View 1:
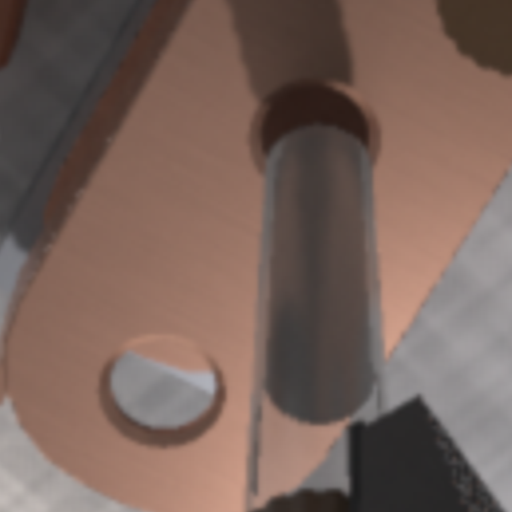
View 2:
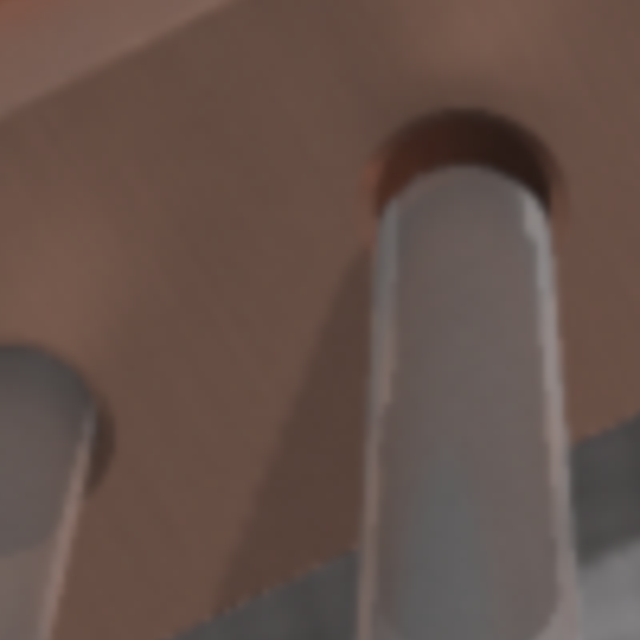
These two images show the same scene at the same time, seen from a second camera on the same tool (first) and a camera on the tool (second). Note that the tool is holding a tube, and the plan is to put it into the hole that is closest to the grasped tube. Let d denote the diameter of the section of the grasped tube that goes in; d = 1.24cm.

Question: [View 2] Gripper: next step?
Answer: Move the tube 0.8 mm away from the camera. Then guide it straight in.
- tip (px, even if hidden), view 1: [318, 171]
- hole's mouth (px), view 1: [314, 139]
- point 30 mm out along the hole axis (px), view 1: [314, 244]
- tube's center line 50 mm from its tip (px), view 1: [319, 378]
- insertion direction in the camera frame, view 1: [0.01, -0.29, 0.96]
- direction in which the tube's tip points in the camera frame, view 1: [0.01, -0.29, 0.96]
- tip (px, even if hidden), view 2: [463, 242]
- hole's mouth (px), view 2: [462, 208]
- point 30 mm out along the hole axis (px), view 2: [465, 387]
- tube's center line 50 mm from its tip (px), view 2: [468, 590]
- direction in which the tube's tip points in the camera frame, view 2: [0.00, -0.31, 0.95]
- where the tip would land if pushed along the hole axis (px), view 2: [462, 198]
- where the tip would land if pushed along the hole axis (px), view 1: [318, 145]

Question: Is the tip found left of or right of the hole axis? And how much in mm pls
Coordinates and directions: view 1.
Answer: right, 0.4 mm
